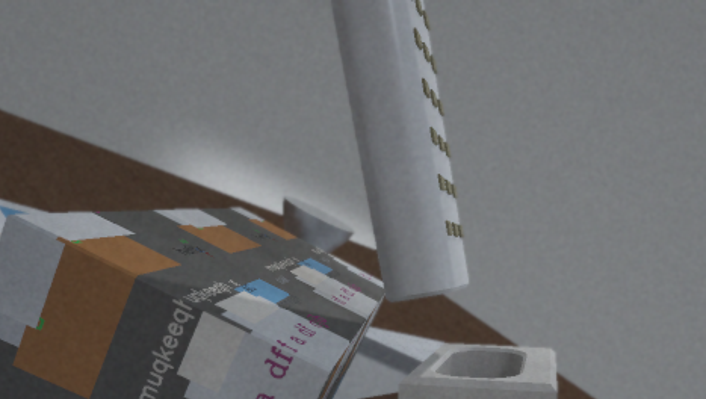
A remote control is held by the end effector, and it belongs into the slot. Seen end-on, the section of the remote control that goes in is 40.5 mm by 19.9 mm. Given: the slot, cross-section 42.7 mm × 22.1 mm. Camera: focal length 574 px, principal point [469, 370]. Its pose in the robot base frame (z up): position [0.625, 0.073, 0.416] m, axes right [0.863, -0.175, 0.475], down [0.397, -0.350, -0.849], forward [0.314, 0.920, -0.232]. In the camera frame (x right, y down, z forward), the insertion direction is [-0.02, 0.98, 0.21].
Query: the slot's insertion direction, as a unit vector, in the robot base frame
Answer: [0.43, -0.15, -0.89]
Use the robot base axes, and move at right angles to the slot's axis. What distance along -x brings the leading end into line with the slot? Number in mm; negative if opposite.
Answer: -10.7
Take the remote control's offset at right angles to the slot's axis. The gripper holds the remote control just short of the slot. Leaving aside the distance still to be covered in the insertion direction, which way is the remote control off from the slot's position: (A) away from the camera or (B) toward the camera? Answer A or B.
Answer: A
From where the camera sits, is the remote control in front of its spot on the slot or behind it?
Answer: behind
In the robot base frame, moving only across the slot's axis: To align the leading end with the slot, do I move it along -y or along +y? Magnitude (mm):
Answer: 14.8 mm -y
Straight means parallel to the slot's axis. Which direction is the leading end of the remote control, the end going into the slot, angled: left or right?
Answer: right
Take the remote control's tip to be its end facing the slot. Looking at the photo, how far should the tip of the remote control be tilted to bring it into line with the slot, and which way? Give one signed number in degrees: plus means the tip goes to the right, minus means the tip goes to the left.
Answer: -11°
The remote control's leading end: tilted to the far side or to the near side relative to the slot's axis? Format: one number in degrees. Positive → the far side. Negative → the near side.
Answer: -2
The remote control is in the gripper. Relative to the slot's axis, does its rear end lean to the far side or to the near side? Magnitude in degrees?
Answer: 2° to the far side
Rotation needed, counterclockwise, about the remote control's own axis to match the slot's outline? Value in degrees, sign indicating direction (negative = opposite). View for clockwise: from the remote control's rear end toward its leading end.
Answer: 0
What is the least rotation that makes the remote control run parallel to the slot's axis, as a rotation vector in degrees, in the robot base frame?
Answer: [4, 10, 0]
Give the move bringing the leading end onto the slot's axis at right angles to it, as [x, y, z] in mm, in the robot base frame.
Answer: [10.7, -14.8, 7.6]
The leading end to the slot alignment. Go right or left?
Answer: right
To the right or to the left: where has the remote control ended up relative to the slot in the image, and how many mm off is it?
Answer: To the left, 15.2 mm
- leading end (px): [431, 293]
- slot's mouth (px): [482, 360]
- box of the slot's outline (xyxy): [435, 347, 523, 377]
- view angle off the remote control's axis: 88°
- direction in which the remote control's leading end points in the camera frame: [0.16, 0.97, 0.17]
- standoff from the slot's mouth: 17.4 mm
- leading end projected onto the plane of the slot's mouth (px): [430, 351]
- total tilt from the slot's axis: 11°
